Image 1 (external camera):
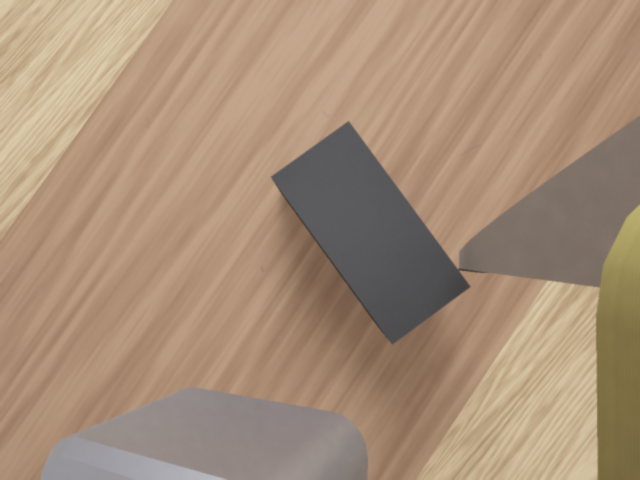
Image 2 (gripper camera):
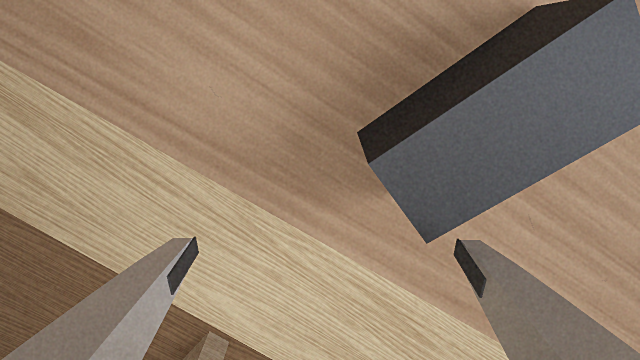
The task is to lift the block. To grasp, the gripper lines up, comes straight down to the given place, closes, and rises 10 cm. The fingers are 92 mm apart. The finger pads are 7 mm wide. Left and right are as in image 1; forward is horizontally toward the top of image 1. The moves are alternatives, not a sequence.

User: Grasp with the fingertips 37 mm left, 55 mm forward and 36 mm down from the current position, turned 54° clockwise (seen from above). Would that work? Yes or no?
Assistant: Yes

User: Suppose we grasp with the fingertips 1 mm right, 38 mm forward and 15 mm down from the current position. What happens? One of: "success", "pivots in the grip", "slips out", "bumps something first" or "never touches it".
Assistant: slips out

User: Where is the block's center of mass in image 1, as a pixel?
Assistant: (364, 234)

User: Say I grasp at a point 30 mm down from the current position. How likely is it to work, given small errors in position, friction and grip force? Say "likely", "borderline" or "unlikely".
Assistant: unlikely

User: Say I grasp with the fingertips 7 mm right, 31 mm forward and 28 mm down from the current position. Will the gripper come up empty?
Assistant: Yes.

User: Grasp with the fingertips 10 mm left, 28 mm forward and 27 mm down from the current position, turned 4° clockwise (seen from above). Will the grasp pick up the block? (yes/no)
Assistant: no
